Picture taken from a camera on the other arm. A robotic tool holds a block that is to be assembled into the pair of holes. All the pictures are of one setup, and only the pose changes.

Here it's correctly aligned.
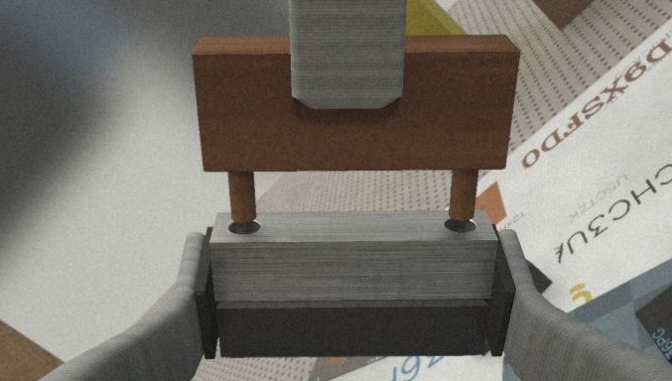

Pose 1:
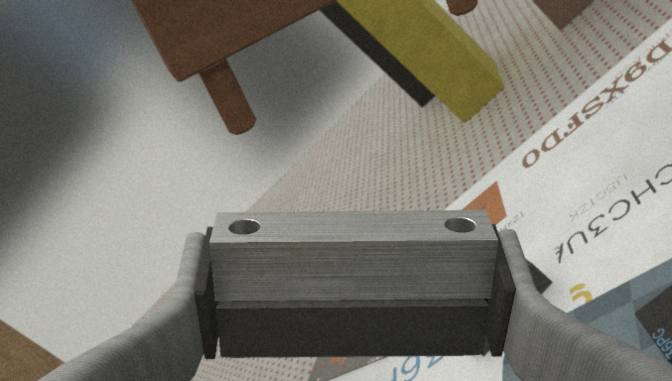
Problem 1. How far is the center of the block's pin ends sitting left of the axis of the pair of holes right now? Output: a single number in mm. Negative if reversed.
-0.4
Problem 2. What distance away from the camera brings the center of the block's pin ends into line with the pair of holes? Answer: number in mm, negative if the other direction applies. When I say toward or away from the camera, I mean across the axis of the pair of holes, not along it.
6.1
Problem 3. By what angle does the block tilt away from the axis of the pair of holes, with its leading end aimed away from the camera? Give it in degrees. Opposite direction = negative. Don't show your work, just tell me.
1
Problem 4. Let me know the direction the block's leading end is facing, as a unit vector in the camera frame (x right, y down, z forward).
[0.39, 0.80, 0.46]

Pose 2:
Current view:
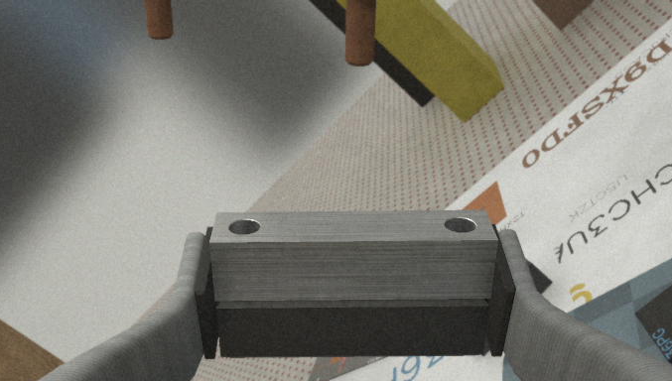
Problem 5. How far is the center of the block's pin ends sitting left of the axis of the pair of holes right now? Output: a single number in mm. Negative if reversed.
16.4
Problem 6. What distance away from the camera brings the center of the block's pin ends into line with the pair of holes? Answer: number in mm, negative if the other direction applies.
-7.0
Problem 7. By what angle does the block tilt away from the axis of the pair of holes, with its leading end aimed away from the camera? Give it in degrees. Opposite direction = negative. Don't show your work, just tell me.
-3
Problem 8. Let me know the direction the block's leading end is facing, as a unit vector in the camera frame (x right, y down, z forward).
[-0.01, 0.89, 0.46]

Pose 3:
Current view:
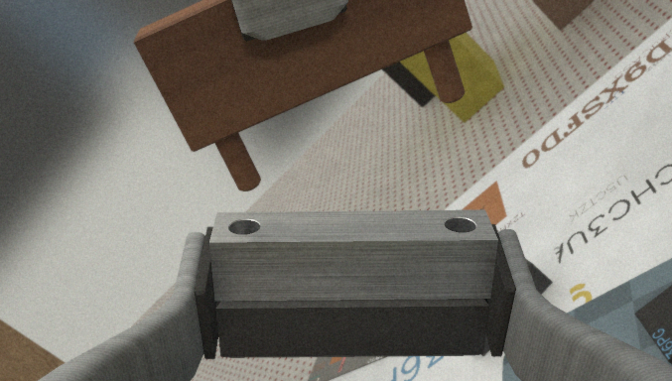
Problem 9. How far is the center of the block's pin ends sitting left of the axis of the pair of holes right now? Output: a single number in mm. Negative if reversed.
0.4
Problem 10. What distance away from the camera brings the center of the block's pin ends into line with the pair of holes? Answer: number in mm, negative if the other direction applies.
-5.0
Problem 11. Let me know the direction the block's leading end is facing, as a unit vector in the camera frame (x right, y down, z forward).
[0.38, 0.81, 0.45]

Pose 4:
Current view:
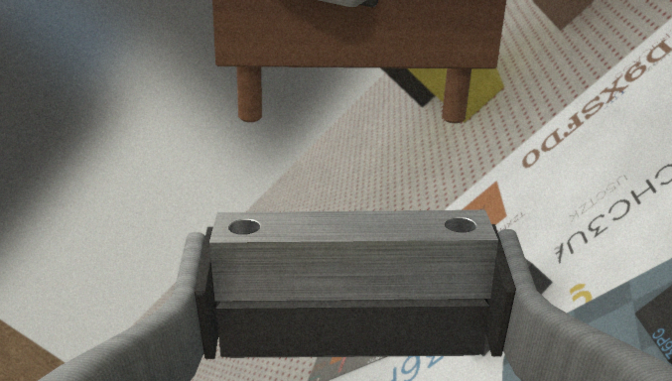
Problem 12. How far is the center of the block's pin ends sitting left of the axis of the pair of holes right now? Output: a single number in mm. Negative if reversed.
0.2
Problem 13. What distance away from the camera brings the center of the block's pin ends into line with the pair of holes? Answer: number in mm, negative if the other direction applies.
-16.7
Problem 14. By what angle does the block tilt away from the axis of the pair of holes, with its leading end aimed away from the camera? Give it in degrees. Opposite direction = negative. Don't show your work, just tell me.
-1
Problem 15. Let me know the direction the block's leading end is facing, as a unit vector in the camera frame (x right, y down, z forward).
[-0.02, 0.87, 0.49]

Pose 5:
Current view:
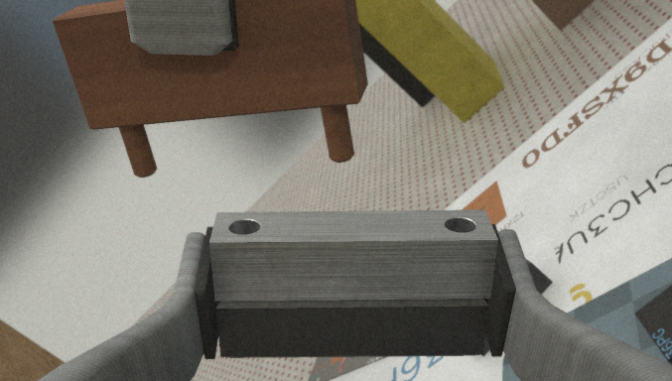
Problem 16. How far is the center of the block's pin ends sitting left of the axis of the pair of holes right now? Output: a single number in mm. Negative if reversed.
20.0
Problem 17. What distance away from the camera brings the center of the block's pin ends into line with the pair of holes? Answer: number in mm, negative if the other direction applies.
-9.7
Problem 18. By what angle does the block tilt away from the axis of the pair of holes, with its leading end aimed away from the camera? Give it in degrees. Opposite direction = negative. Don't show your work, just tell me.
-1
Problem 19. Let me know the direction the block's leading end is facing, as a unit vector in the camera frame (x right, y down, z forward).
[0.17, 0.86, 0.48]

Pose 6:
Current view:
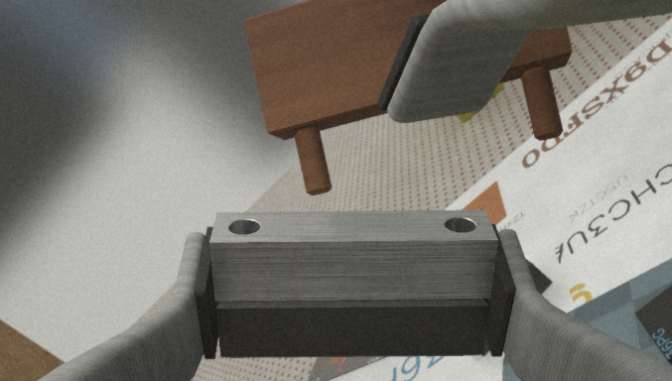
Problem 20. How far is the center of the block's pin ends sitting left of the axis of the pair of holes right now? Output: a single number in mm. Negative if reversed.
-13.0
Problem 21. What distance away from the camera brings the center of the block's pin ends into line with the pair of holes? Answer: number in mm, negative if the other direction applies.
2.4
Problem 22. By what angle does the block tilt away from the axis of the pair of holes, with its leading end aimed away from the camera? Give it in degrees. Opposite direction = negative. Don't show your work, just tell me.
-31
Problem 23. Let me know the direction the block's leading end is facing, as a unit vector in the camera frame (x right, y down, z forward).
[0.21, 0.98, -0.03]

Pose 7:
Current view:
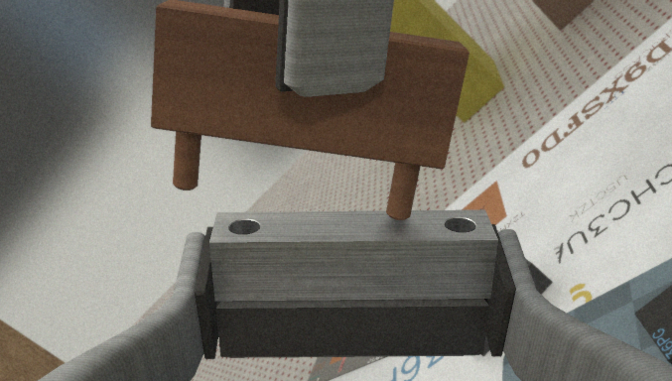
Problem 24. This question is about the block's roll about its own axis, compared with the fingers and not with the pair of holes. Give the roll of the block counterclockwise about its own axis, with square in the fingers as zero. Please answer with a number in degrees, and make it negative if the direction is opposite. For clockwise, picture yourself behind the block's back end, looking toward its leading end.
-29
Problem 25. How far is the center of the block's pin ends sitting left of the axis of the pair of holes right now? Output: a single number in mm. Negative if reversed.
10.8
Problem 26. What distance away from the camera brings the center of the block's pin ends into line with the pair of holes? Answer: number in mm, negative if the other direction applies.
-2.8
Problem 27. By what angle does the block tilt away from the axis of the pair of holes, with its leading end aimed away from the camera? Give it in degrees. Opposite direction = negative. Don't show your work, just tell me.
-6
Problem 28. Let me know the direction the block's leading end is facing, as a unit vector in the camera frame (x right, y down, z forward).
[-0.14, 0.91, 0.40]
